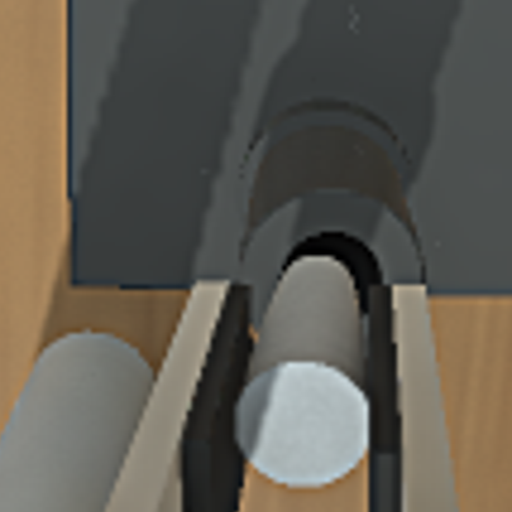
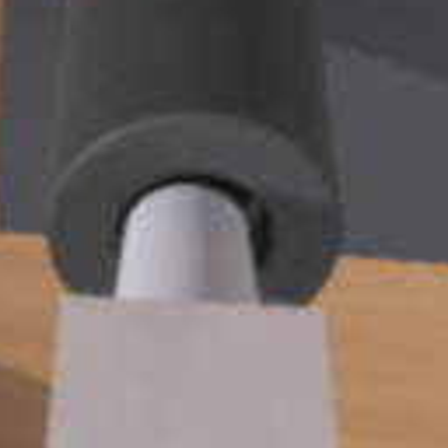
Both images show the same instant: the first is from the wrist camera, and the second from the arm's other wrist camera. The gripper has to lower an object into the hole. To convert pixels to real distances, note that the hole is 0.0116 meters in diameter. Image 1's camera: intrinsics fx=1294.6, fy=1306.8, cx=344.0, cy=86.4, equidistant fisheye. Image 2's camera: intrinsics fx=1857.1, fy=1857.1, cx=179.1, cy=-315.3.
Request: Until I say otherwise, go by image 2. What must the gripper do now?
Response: Tilt the object's back end 2 degrees to the far side, pivoting on its tip. Move the object 1 mm right and 2 mm to the far side. Then push it straight in.
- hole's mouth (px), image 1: (331, 281)
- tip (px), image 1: (317, 291)
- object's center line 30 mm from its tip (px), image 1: (305, 396)
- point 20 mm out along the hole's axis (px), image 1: (335, 343)
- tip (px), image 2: (186, 235)
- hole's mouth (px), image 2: (194, 237)
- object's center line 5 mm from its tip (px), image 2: (186, 284)
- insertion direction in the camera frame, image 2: [0.00, -0.42, 0.91]
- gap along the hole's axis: 2 mm
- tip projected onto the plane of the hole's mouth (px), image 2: (186, 218)
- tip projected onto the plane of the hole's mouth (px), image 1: (317, 286)

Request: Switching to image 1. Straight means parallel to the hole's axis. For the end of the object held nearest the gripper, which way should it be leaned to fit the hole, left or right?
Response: right

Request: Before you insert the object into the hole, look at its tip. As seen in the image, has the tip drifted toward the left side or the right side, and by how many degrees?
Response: The right side, 2 degrees
